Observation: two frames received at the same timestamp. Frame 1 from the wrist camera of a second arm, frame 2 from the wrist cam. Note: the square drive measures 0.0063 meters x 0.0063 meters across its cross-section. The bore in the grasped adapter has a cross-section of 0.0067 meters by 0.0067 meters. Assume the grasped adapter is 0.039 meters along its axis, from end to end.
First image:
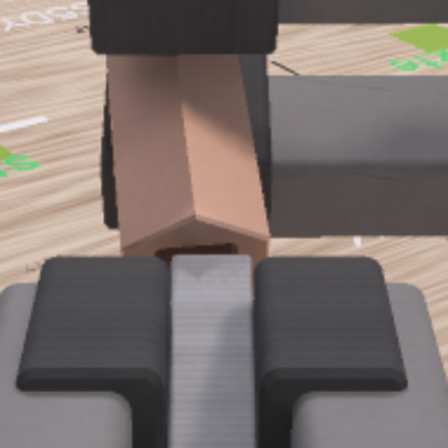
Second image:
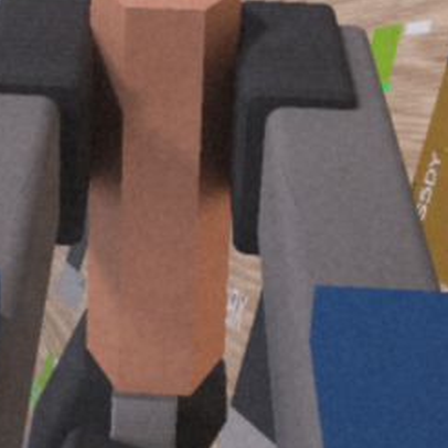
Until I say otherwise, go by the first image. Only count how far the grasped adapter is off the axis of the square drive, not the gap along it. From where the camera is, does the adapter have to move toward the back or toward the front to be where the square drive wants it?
front
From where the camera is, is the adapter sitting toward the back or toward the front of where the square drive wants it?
back
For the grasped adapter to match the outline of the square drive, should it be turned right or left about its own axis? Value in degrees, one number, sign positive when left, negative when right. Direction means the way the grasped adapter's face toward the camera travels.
0
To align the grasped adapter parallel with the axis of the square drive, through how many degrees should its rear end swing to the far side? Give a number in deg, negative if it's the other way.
1
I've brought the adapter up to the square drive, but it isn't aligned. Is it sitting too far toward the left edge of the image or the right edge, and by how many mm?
The left edge, 1.2 mm
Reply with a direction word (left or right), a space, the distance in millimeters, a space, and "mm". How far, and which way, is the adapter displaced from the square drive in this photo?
left 1.2 mm
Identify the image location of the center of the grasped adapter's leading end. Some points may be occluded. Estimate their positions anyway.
[196, 272]
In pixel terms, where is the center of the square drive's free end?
[211, 281]
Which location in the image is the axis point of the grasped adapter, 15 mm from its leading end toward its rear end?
[180, 141]
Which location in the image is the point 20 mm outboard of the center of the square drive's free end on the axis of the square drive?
[211, 110]
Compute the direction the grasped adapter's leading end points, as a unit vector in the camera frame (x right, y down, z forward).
[0.10, 0.67, -0.73]
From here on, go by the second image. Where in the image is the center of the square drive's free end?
[146, 374]
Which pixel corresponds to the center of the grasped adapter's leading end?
[155, 352]
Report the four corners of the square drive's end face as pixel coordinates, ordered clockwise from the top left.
[116, 347], [178, 351], [177, 402], [112, 398]
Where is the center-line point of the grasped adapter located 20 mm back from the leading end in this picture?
[160, 173]
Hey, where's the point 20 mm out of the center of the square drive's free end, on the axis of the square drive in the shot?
[154, 208]
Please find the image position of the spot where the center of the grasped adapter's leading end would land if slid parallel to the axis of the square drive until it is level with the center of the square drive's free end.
[154, 365]
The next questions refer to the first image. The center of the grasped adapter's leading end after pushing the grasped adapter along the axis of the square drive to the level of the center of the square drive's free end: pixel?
[196, 287]
